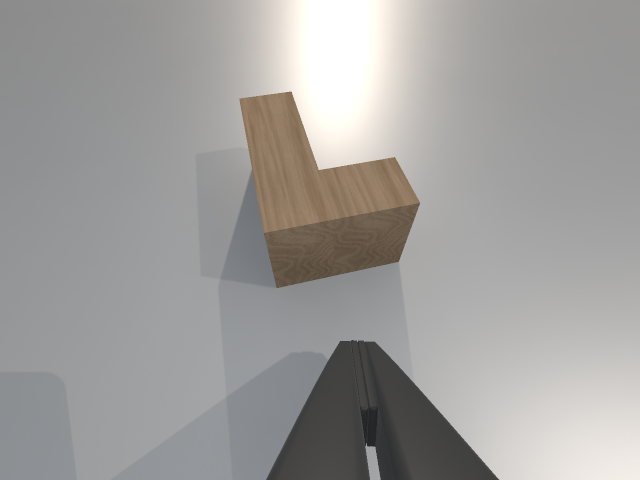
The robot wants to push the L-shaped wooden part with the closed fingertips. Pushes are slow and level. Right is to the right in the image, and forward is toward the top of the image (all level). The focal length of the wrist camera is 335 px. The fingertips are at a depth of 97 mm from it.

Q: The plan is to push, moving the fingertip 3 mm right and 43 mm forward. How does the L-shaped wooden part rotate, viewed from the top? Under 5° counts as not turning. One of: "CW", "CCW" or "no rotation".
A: CCW
